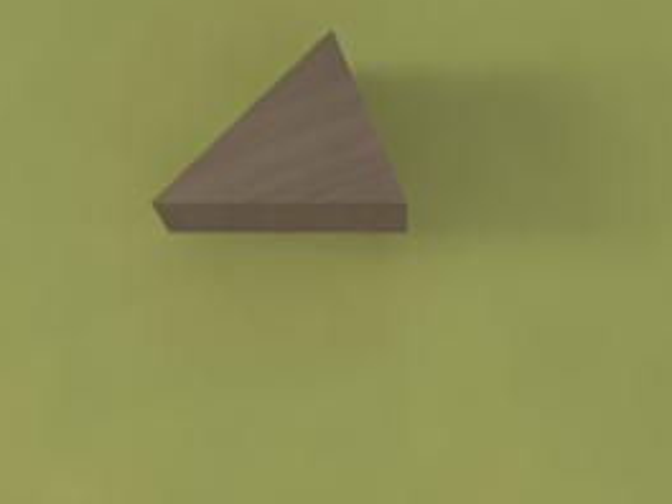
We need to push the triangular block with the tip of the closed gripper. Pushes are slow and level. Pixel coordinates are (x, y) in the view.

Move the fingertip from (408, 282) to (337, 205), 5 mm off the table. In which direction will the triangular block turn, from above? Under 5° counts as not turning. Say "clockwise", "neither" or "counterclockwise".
counterclockwise
